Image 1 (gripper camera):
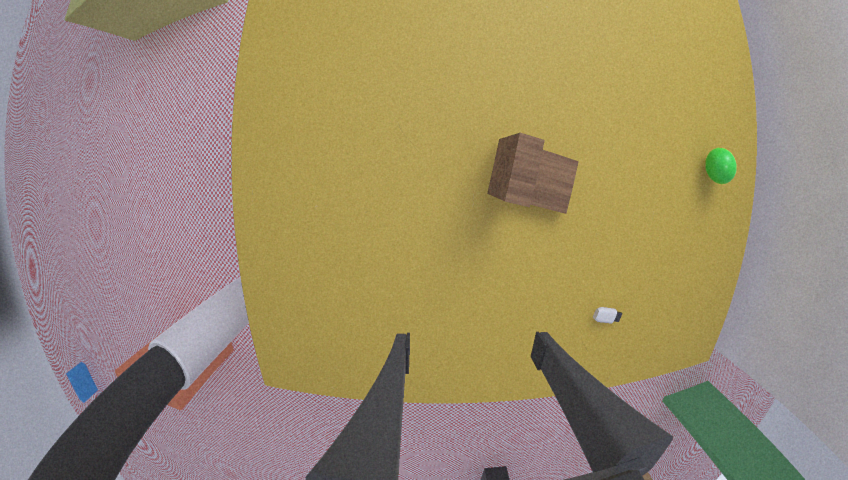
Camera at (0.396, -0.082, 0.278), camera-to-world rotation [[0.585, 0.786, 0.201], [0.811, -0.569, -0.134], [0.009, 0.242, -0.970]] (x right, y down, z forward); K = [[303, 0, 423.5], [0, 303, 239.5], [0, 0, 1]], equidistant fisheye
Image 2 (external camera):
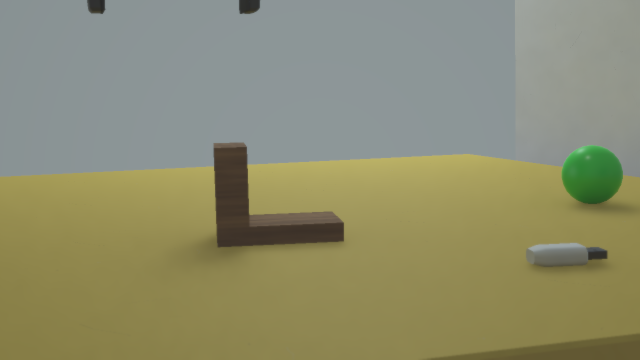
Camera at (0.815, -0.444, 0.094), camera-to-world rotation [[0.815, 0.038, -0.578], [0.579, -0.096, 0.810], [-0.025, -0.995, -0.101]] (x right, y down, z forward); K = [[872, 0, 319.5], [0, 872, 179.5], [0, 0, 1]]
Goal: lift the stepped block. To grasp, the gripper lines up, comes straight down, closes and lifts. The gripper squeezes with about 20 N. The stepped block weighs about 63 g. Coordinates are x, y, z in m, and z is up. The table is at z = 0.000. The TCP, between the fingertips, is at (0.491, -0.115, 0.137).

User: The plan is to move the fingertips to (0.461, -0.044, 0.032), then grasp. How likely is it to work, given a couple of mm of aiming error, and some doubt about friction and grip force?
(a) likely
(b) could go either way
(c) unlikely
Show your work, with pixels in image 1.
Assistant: Open fingertips: (461, 201) and (542, 205)
Their height above the table: 0.032 m
Way in: clear.
The fingers overlap it by 0.030 m from their tips.
Width at the pads: 0.021 m
Once gripped, the pads press on it about 5° from head-on.
Weight: about 63 g
Center of mass: (525, 173), 0.028 m horizontally from the middle of where it's gripped
The pads can hold that.
Answer: a

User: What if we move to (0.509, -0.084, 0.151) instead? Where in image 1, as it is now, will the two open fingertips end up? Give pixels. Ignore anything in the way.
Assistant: (479, 354) and (597, 345)

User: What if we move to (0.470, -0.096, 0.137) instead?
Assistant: (413, 300) and (544, 300)
